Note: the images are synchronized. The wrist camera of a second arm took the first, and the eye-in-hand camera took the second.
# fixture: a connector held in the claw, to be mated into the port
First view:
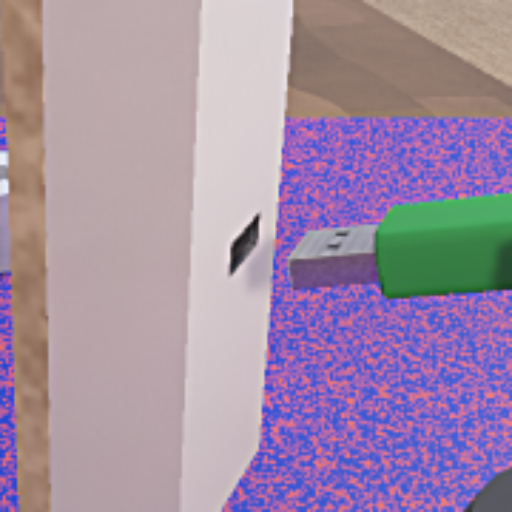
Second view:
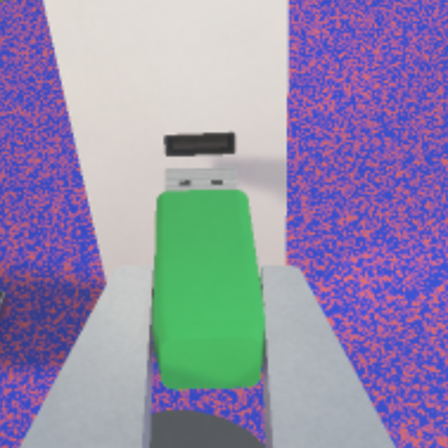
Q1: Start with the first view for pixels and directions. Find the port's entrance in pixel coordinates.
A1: (244, 244)
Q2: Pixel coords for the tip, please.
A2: (299, 259)
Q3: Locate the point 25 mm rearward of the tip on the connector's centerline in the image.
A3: (487, 242)
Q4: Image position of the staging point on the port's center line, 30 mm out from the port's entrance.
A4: (464, 284)
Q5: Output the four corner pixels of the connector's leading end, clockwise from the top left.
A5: (307, 230), (312, 260), (291, 290), (285, 258)
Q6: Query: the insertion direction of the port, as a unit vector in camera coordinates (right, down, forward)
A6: [-0.92, -0.20, 0.33]
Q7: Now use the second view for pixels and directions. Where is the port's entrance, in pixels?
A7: (200, 144)
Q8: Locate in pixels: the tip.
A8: (200, 179)
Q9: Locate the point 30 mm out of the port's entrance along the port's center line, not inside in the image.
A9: (199, 273)
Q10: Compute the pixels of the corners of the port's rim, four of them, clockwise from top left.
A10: (162, 135), (235, 131), (236, 154), (165, 157)
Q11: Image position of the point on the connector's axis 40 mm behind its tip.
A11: (208, 317)
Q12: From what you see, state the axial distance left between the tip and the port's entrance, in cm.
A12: 0.8 cm
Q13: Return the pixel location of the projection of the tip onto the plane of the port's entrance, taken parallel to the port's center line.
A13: (200, 148)
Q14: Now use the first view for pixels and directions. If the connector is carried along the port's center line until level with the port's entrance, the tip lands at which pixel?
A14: (244, 249)
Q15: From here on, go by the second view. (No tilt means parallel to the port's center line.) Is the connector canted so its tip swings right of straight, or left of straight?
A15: Left
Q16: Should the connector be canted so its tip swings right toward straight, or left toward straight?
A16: Right
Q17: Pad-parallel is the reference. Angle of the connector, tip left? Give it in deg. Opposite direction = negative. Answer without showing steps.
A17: 2
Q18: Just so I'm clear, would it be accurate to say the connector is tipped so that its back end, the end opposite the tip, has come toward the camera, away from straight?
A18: Yes
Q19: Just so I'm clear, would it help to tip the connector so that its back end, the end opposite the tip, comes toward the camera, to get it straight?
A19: No
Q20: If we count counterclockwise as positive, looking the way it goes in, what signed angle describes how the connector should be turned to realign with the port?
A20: 3°
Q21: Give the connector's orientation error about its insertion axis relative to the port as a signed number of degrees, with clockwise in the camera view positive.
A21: 3°
